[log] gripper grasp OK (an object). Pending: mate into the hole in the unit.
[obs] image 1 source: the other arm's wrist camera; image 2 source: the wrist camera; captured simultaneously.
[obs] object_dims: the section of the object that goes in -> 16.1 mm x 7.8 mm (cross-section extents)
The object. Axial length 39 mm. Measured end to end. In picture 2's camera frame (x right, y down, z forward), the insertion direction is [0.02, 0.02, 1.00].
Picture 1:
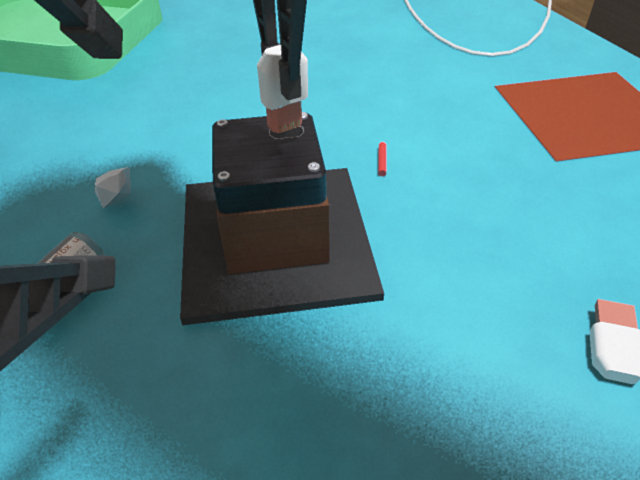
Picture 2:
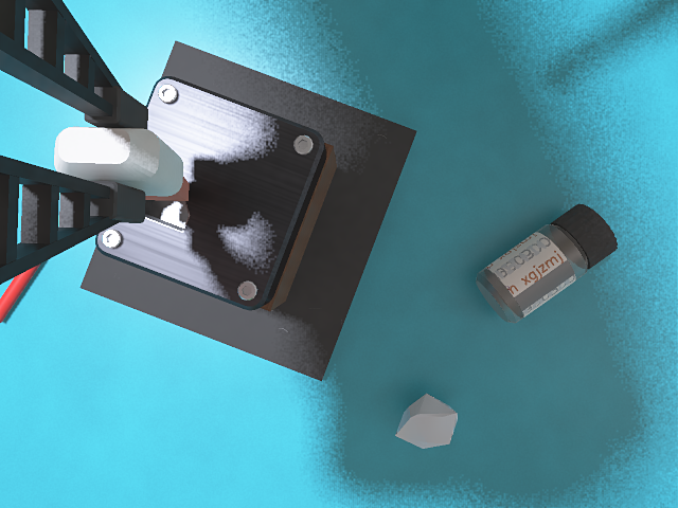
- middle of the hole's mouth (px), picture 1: (286, 132)
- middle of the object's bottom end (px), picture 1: (286, 125)
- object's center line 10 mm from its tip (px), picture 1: (285, 108)
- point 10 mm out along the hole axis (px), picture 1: (285, 115)
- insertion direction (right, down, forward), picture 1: [0.02, 0.71, 0.70]
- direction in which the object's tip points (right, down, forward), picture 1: [0.01, 0.65, 0.76]
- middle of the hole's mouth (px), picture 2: (160, 207)
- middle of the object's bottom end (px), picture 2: (158, 186)
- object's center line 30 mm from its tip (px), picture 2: (113, 157)
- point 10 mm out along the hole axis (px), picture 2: (147, 204)
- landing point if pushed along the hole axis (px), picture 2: (168, 189)
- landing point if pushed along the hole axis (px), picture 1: (287, 139)
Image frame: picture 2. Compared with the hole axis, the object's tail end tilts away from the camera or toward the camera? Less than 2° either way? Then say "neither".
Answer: neither
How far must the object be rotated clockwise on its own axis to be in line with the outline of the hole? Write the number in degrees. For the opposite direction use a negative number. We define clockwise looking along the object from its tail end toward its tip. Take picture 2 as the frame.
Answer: 19
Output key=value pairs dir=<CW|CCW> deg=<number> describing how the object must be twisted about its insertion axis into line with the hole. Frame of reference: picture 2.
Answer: dir=CW deg=19
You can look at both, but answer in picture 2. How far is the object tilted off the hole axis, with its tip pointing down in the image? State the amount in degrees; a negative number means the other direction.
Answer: 5
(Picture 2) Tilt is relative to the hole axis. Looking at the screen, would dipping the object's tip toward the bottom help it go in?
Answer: No
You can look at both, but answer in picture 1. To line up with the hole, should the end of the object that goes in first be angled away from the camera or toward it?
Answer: toward
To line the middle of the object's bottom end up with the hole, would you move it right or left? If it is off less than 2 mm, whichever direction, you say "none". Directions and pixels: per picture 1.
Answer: none
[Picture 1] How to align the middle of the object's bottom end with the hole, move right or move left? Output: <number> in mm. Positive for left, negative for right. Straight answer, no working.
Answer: 0
